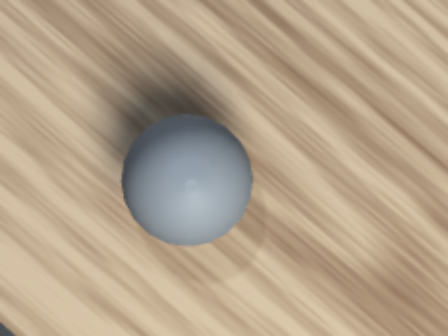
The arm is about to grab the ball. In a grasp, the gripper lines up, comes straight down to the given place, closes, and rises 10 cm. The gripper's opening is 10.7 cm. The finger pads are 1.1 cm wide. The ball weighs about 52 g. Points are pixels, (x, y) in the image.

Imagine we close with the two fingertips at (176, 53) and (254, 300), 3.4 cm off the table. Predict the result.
It's held firmly, and lifts cleanly.
